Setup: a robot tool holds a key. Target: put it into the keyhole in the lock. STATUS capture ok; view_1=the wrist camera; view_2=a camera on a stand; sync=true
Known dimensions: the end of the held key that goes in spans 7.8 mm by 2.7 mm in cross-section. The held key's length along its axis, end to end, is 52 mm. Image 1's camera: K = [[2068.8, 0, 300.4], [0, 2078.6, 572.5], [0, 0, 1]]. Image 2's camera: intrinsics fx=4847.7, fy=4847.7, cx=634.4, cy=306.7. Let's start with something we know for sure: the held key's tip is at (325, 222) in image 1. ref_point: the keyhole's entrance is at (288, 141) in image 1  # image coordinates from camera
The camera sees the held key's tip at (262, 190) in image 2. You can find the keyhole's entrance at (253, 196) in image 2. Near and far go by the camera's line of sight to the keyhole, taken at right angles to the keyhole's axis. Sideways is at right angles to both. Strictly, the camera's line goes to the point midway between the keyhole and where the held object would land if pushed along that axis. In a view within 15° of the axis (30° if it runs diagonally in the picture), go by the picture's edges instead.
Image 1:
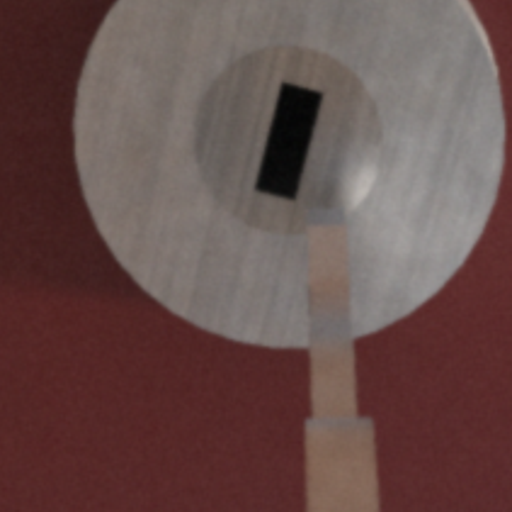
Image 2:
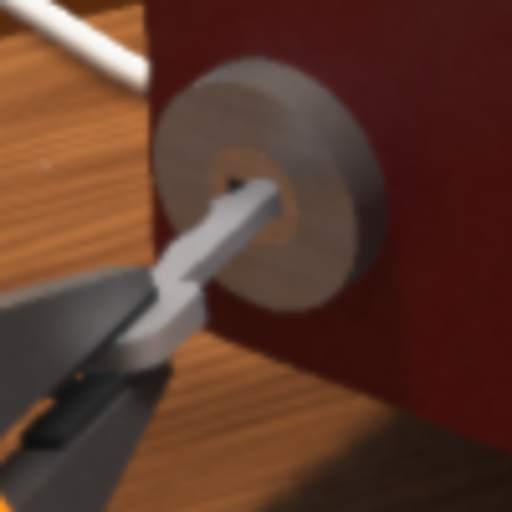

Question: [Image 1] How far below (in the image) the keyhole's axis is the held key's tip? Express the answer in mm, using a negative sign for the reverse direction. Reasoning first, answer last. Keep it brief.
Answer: Leading end at (325, 222), keyhole at (288, 141)
Gap along the axis ≈ 3.5 mm
Pushed straight in, it lands at (327, 209)
Its miss has a component of 67.0 px toward the bottom of the picture
Scale that way ≈ 13.56 px/mm
Offset = 67.0 / 13.56 = 4.9 mm
Answer: +4.9

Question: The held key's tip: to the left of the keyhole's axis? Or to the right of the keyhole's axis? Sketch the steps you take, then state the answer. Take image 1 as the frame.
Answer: Leading end at (325, 222), keyhole at (288, 141)
Gap along the axis ≈ 3.5 mm
Pushed straight in, it lands at (327, 209)
Its miss has a component of 38.8 px right
Scale that way ≈ 13.66 px/mm
Offset = 38.8 / 13.66 = 2.8 mm
Answer: right

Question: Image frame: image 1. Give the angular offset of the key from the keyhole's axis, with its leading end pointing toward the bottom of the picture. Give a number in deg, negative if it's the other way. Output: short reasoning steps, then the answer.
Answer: Leading end at (325, 222)
30 mm back along its center line: (336, 474)
If it were straight, that would be at (306, 360)
The difference has a component of 119.5 px toward the bottom of the picture
At about 15.72 px/mm, that's 119.5 / 15.72 = 7.6 mm
Its back end leans asin(7.6 / 30) = 15° that way, so its leading end points toward the top of the picture
Answer: -15

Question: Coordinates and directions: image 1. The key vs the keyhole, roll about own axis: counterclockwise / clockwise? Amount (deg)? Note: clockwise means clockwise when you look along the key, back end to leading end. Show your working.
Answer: Across its leading end, its midline runs from (306, 222) to (344, 221)
Matched to the keyhole, that would run from (307, 218) to (343, 226)
So it's rolled about 15° counterclockwise
Answer: counterclockwise, 15°
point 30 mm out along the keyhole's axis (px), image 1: (261, 261)
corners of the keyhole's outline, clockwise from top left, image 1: (281, 81), (323, 92), (295, 201), (253, 190)
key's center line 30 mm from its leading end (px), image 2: (159, 284)
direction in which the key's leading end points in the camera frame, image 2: [0.33, -0.39, 0.86]
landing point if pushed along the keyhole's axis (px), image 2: (279, 178)
